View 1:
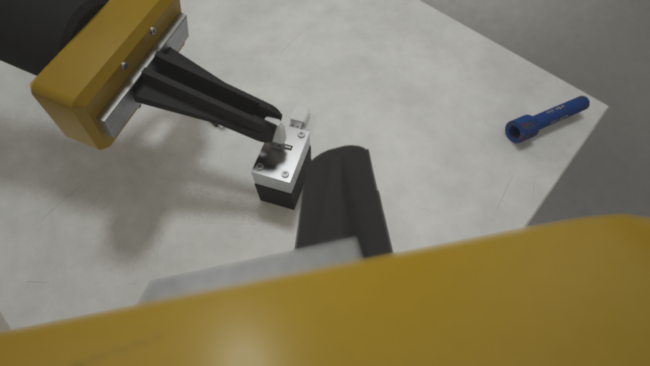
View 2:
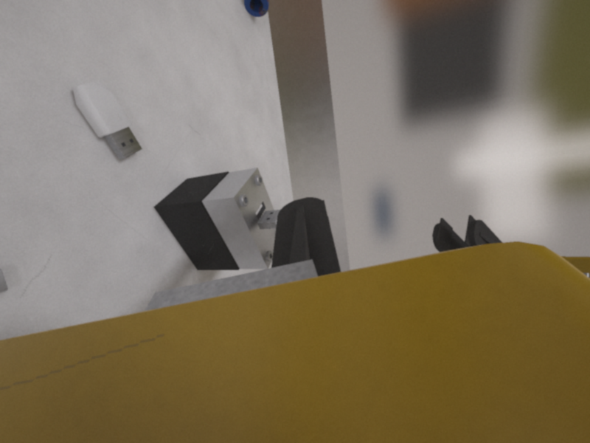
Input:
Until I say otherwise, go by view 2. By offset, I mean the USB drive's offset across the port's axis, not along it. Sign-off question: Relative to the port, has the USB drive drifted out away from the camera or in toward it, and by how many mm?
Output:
In toward the camera, 2.7 mm

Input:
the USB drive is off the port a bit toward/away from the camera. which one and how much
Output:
toward, 2.7 mm

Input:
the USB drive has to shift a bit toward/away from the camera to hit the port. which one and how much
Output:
away, 2.7 mm

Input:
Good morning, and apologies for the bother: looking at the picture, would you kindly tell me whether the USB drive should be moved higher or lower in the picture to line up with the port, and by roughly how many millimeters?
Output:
Higher, by 5.3 mm

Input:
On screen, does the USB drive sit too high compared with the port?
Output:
No

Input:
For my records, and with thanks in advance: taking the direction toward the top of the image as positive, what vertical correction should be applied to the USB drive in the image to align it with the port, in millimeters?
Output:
+5.3 mm
